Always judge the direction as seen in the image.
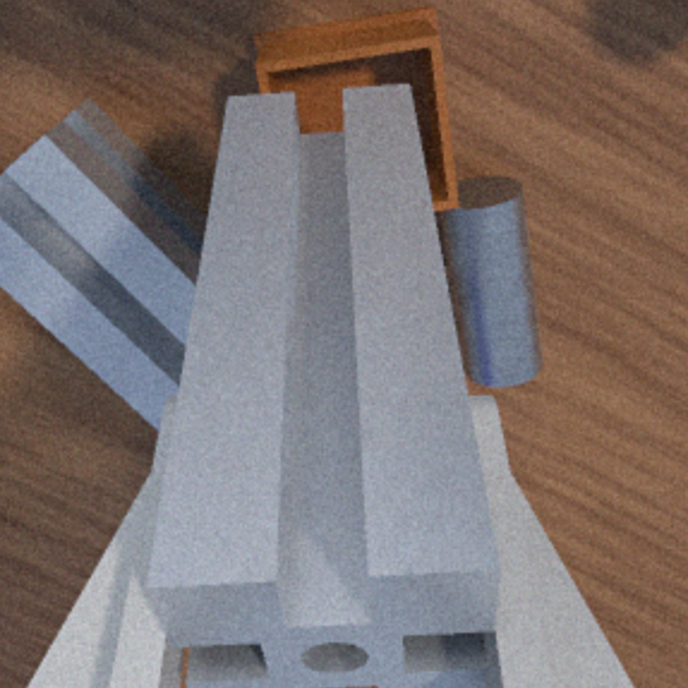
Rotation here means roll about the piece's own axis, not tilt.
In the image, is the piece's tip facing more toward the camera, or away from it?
away
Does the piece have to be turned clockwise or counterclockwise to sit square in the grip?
clockwise
